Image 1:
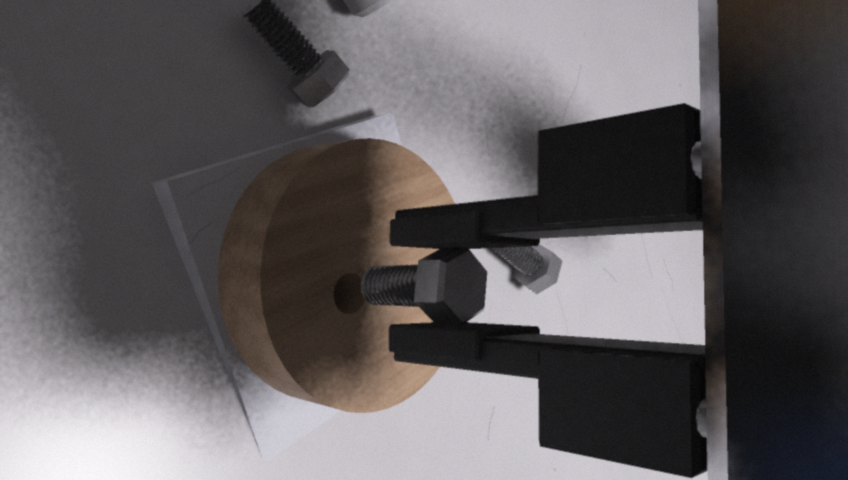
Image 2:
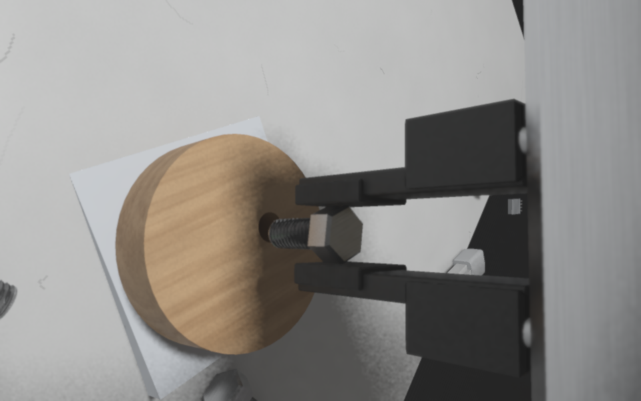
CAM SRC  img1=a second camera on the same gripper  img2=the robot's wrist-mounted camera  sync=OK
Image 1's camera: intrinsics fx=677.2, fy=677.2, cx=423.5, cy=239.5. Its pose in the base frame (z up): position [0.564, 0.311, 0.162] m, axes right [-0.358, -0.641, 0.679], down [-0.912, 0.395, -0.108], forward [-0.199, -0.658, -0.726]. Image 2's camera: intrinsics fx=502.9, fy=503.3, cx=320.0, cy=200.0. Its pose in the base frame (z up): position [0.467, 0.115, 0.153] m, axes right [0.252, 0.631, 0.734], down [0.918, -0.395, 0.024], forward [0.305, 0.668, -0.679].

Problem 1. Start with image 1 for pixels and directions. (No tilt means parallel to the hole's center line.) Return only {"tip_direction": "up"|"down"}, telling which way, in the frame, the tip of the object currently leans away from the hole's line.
{"tip_direction": "down"}

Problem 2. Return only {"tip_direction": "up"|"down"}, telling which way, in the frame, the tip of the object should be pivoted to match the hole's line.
{"tip_direction": "up"}

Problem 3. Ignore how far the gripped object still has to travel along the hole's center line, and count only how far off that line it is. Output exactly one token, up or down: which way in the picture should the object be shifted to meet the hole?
down

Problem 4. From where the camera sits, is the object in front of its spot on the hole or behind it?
behind

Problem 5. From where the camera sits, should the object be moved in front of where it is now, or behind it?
in front
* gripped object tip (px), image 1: x=374, y=285
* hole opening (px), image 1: x=350, y=293
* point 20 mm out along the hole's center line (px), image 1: x=404, y=297
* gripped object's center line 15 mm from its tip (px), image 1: x=417, y=285
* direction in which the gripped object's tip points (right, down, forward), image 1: [-0.71, 0.04, 0.70]
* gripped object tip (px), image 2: x=279, y=233
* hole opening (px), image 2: x=270, y=227
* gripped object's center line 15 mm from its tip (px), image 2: x=310, y=233
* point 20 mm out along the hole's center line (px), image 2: x=310, y=224
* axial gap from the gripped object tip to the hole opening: 7.1 mm
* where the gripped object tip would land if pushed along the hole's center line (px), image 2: x=265, y=234
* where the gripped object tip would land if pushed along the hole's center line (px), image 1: x=356, y=284

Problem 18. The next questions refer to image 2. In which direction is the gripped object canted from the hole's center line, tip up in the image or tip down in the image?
up

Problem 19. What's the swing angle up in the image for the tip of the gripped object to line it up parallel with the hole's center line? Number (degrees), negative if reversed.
-2

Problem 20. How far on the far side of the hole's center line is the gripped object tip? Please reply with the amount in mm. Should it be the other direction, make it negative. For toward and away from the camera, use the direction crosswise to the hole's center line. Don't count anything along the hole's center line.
-2.2

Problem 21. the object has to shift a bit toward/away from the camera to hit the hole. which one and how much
away, 2.2 mm
